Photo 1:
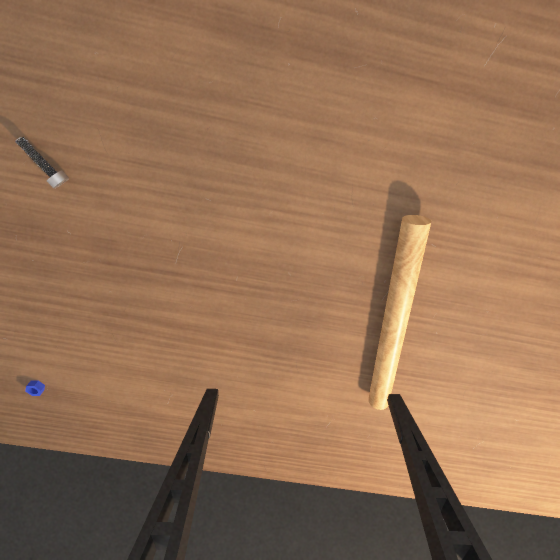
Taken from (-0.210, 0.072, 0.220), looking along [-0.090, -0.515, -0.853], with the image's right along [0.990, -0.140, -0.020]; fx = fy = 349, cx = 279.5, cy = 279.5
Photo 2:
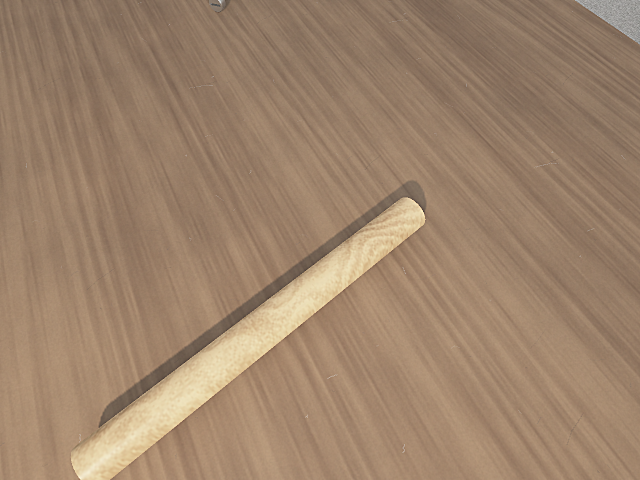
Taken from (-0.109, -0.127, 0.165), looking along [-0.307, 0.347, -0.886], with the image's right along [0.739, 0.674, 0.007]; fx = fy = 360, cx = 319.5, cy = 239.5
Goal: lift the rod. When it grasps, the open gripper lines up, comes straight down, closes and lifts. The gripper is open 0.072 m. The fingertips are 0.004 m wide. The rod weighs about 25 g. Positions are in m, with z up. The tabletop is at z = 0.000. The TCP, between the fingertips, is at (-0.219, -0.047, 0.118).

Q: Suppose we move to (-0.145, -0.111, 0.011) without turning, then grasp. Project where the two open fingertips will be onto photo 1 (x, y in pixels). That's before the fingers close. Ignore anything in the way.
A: (356, 329) and (451, 332)

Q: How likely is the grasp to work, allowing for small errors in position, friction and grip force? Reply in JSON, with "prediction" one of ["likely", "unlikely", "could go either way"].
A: {"prediction": "could go either way"}

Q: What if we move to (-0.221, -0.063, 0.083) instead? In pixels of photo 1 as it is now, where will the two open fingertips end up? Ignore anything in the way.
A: (233, 359) and (367, 363)

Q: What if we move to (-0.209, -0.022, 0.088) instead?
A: (239, 300) and (395, 305)

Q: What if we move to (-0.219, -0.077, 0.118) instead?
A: (233, 436) and (386, 440)

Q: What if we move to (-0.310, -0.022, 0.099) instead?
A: (19, 337) and (175, 342)

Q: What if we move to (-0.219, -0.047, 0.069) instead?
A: (233, 320) and (365, 324)

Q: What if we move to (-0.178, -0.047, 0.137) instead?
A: (317, 423) and (512, 429)

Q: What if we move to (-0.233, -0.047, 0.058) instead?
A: (212, 310) and (337, 314)

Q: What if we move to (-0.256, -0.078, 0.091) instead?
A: (174, 396) and (306, 400)
